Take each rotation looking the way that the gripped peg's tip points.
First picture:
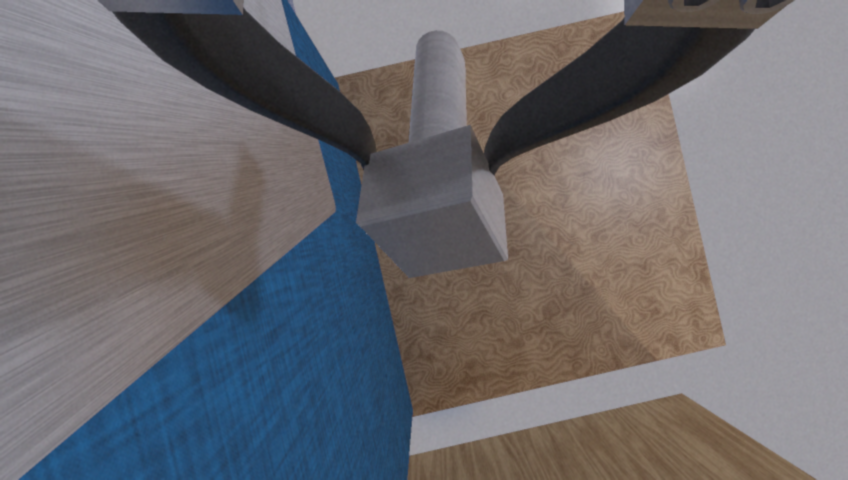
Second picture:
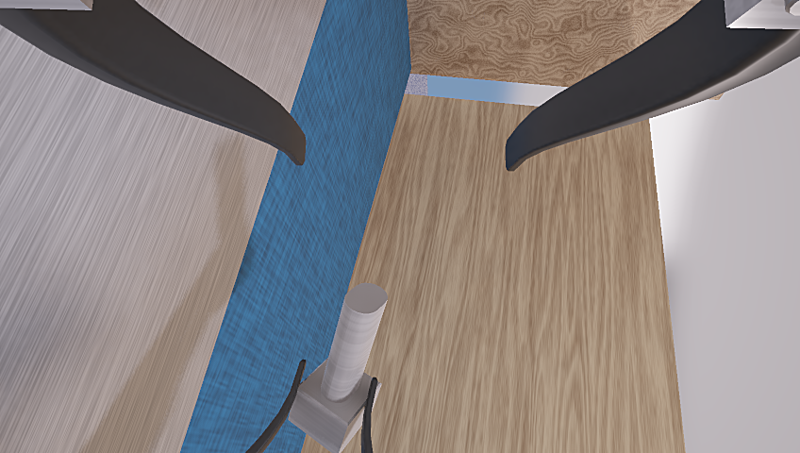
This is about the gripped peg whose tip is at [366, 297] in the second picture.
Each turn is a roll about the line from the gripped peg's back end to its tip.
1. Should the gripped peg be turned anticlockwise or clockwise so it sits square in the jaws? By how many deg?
24° clockwise
